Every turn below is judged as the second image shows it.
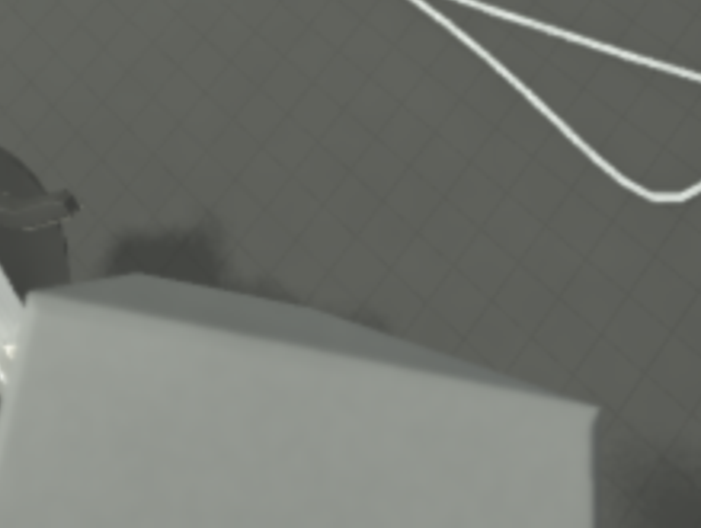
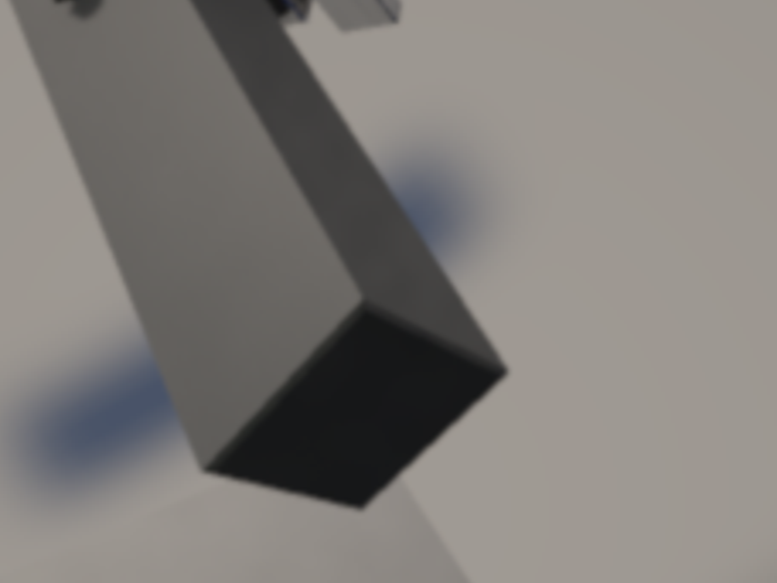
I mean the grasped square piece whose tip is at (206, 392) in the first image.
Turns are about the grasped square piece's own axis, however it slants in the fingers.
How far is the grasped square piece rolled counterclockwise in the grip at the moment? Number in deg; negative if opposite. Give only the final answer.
10
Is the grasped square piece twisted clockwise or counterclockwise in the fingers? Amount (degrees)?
10° counterclockwise
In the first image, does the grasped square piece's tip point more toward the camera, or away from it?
away
